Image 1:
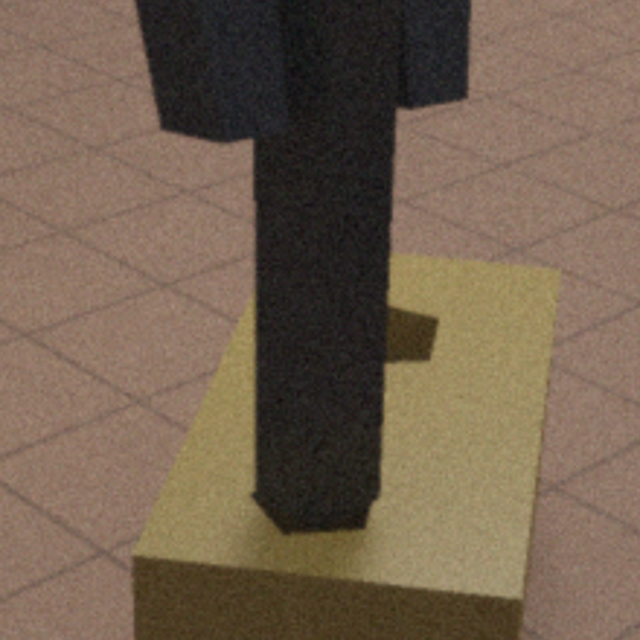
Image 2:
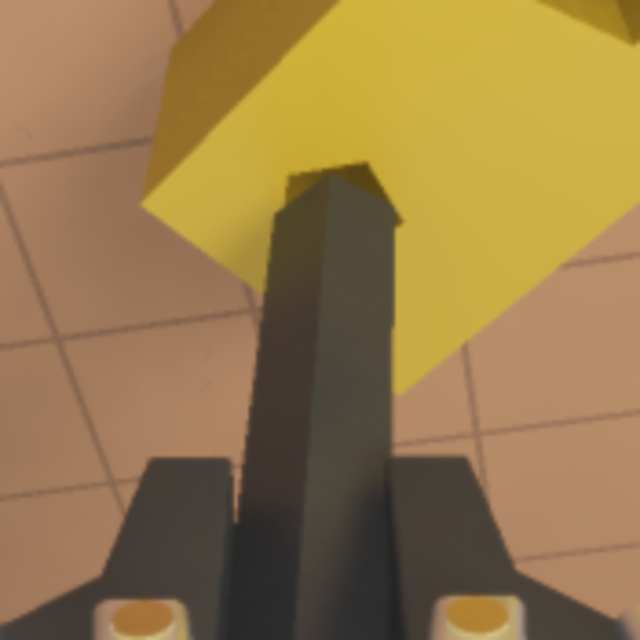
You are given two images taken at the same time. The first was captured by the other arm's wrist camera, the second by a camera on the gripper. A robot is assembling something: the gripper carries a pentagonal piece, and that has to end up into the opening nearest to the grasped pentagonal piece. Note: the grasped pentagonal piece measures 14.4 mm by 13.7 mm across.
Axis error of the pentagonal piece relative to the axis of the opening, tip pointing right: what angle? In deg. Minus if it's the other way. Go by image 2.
3

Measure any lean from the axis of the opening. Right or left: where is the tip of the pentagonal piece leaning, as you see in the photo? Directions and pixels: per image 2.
right

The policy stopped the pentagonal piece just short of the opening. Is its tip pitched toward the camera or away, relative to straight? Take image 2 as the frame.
Its tip is pitched toward the camera.

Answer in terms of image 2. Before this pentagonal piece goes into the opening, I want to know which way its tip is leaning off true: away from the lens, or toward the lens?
Toward the lens

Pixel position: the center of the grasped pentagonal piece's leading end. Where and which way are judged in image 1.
[316, 488]

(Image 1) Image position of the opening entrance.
[315, 501]

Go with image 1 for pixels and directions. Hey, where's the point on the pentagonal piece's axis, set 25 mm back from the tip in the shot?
[320, 301]

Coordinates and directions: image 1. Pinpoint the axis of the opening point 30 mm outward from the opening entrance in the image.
[323, 268]

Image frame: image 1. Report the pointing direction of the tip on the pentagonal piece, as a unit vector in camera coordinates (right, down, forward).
[-0.04, 0.83, 0.56]

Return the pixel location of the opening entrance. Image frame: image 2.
[337, 214]

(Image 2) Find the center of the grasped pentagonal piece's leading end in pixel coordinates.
[336, 226]

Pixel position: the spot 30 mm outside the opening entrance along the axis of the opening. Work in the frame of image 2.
[339, 370]

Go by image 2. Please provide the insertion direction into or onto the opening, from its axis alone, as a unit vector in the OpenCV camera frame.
[-0.01, -0.65, 0.76]

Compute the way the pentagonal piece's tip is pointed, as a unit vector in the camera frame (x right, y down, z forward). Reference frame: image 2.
[0.03, -0.68, 0.73]

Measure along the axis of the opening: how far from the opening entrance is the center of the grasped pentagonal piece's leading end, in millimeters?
2.1 mm

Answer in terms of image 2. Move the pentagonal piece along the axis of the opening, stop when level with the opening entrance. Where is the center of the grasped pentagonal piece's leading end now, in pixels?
[336, 217]

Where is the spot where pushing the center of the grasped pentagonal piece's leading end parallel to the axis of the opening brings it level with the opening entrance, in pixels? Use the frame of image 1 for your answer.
[316, 503]
